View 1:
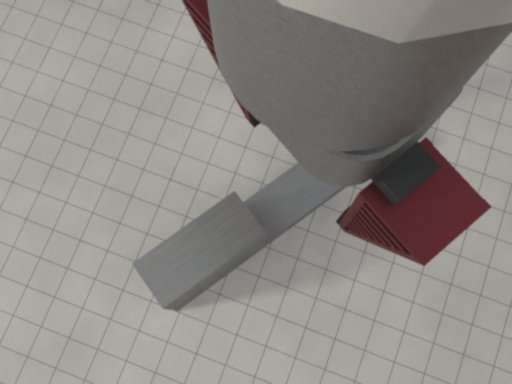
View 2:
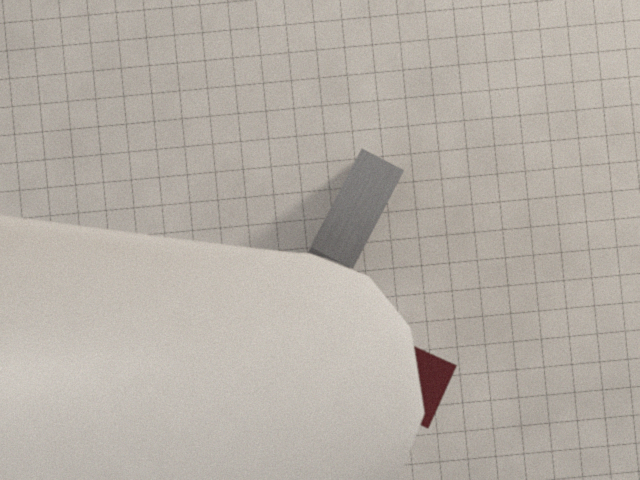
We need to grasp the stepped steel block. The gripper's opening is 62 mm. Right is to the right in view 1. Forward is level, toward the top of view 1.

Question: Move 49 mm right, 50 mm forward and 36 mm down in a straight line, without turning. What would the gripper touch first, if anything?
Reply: Nothing
